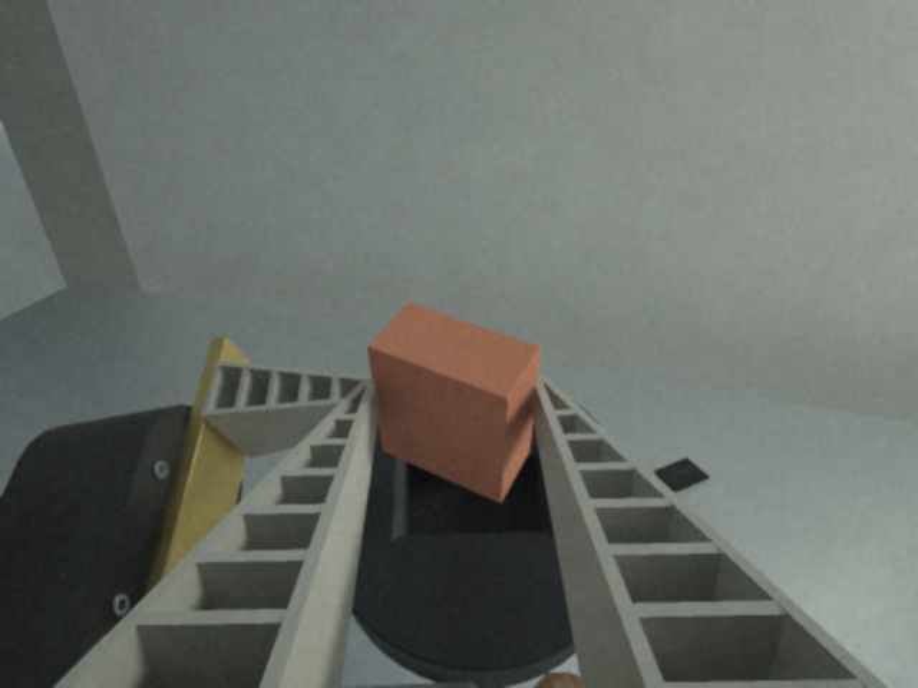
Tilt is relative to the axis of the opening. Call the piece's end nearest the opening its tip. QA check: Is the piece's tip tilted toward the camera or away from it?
The tip is tilted 9° toward the camera.
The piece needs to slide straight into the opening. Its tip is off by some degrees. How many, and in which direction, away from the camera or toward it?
9 degrees, toward the camera.
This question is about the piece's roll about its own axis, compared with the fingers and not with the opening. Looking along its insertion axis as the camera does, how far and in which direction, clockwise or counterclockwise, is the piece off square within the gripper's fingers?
It's 29° clockwise off square in the fingers.
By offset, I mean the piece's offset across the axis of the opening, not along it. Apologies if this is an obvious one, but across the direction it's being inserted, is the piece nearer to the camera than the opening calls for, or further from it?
further
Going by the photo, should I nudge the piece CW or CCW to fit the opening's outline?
Nudge it 29° CCW.
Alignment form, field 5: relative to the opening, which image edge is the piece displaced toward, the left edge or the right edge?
Left edge
